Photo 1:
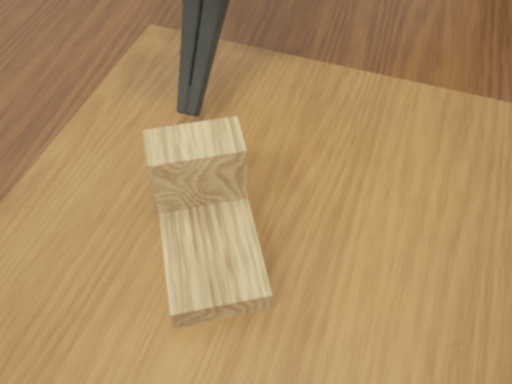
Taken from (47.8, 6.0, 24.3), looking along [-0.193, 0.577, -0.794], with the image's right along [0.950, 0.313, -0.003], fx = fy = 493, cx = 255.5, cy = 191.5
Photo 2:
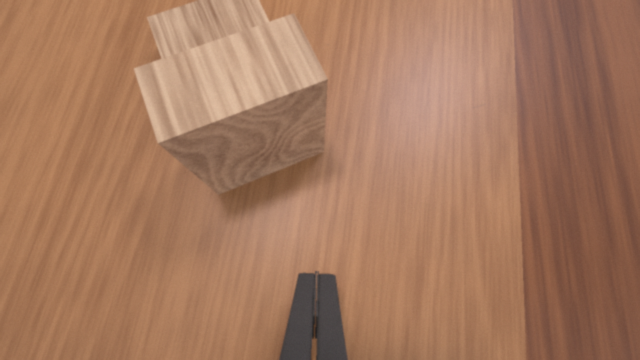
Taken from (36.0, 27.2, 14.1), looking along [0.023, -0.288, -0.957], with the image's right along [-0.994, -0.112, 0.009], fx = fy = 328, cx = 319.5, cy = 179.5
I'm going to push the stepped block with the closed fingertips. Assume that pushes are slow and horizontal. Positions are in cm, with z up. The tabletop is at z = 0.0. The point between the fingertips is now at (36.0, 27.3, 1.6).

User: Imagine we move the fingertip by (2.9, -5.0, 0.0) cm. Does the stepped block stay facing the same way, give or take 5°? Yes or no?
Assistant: Yes

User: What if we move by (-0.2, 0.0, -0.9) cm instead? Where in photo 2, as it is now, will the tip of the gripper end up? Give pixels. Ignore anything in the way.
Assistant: (321, 282)

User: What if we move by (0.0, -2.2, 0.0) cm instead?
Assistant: (323, 222)
